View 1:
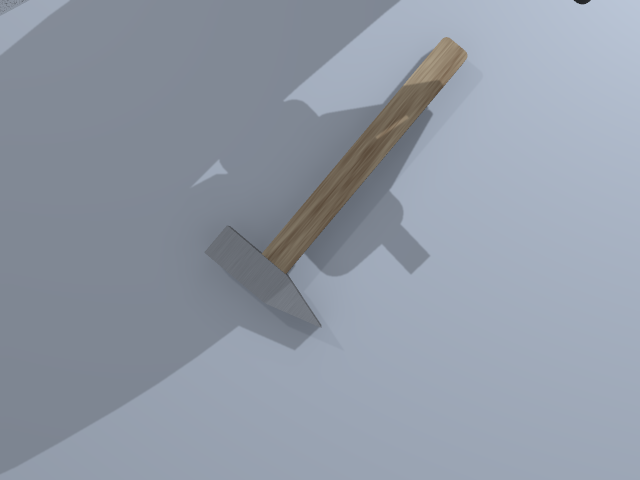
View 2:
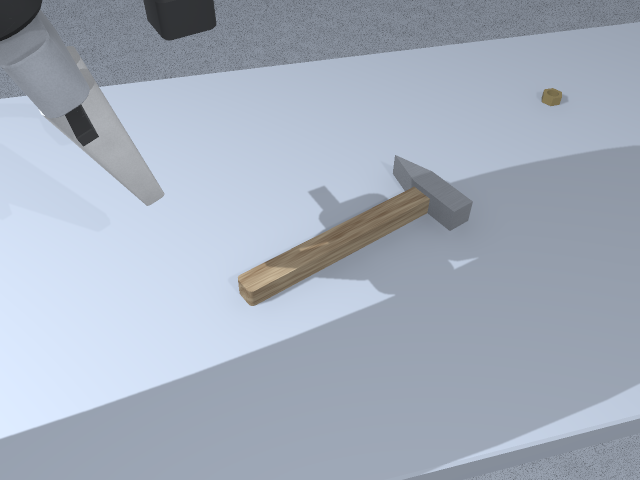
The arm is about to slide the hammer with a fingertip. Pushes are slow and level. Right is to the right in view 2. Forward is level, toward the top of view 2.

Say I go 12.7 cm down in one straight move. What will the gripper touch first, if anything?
The table
